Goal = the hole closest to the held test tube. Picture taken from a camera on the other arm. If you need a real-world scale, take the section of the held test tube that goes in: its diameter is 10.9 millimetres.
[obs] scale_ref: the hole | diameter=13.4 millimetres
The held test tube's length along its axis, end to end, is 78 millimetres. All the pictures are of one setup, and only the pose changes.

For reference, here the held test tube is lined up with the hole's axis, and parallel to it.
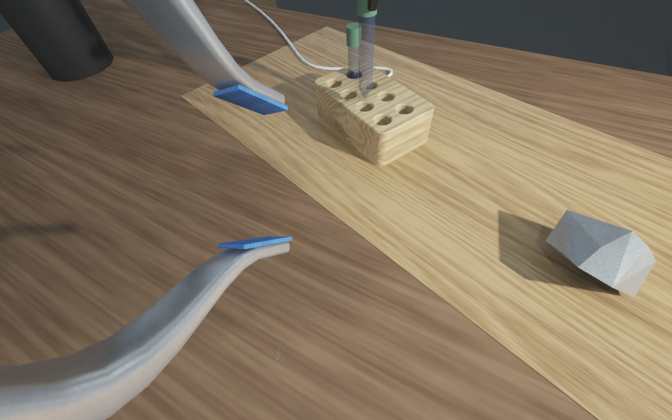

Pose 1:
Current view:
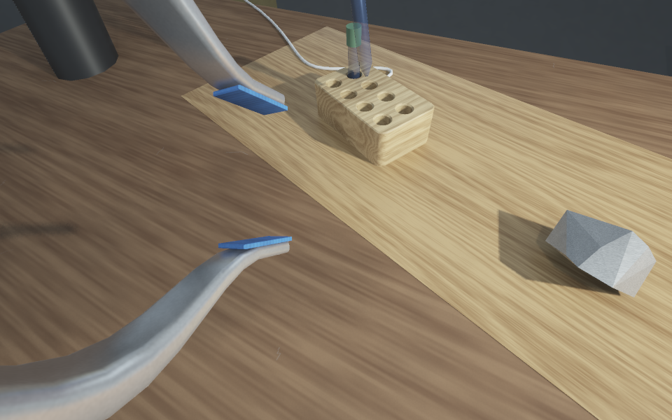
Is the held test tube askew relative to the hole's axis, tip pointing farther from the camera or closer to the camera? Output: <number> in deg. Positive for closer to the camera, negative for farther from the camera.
19
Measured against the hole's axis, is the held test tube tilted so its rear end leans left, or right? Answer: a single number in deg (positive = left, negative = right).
9
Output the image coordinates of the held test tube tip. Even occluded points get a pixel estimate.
(366, 76)

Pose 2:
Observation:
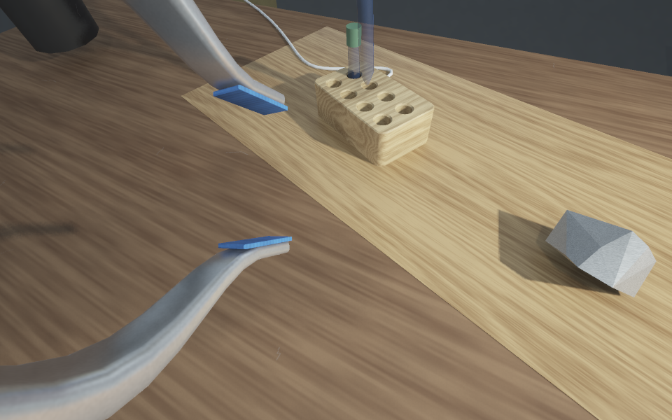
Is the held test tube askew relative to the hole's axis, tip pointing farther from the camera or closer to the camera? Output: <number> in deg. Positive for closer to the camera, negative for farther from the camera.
7
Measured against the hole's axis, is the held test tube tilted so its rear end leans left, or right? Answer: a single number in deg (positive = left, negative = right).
3
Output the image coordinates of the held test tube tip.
(367, 84)

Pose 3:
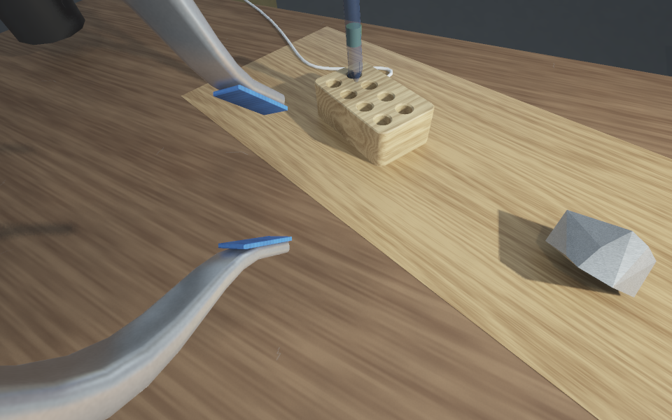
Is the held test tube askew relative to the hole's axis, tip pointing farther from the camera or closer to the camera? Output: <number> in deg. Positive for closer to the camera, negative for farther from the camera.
5
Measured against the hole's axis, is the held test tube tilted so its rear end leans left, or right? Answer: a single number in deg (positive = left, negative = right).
4
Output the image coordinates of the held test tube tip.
(356, 81)

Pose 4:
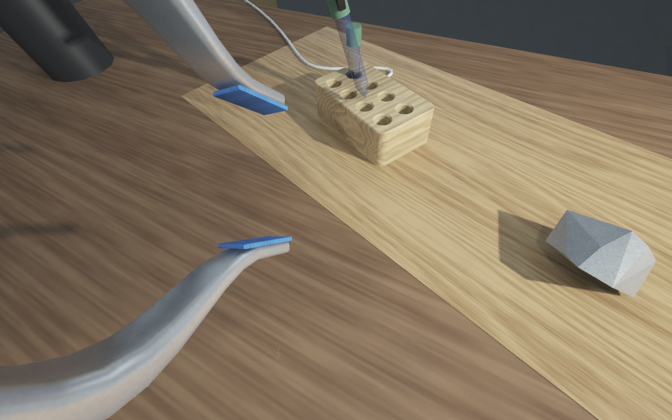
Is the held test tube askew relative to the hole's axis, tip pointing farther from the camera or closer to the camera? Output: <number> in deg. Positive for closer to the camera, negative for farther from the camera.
4
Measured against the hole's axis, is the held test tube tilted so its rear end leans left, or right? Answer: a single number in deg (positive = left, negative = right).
16
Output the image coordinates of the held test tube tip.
(365, 96)

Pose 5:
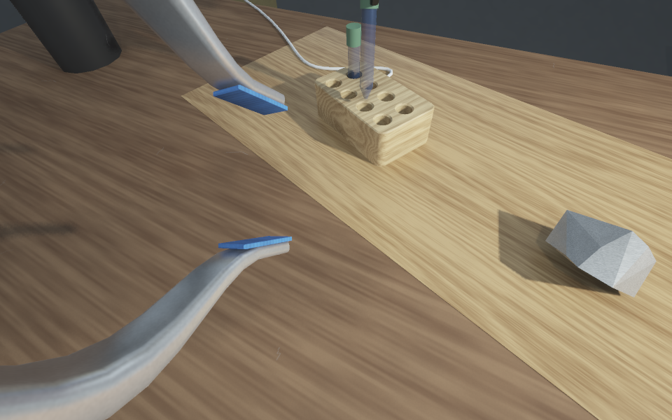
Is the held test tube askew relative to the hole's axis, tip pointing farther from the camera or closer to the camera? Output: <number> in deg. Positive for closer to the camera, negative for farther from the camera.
18
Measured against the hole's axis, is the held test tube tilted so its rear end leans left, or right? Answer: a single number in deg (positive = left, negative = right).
-1
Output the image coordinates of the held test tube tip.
(365, 98)
